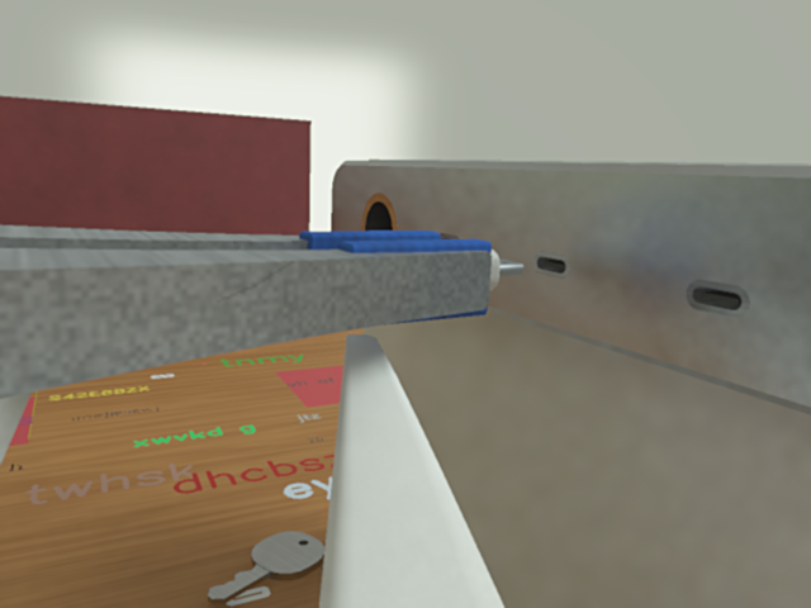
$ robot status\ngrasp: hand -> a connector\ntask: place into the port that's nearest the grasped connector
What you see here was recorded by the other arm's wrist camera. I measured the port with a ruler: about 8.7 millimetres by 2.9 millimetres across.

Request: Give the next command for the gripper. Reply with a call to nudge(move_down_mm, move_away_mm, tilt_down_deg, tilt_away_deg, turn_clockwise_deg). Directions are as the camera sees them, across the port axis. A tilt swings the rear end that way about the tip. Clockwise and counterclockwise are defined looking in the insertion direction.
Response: nudge(0.0, -0.1, 0, 0, 0)
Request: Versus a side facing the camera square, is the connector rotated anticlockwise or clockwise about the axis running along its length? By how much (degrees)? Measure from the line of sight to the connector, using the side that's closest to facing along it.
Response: clockwise, 10 degrees
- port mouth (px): (551, 264)
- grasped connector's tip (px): (511, 266)
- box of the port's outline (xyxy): [537, 256, 566, 273]
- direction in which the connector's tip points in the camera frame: [0.85, -0.07, 0.52]
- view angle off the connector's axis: 49 degrees
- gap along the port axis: 11.0 mm
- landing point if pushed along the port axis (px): (550, 264)
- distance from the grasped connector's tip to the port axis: 0.1 mm
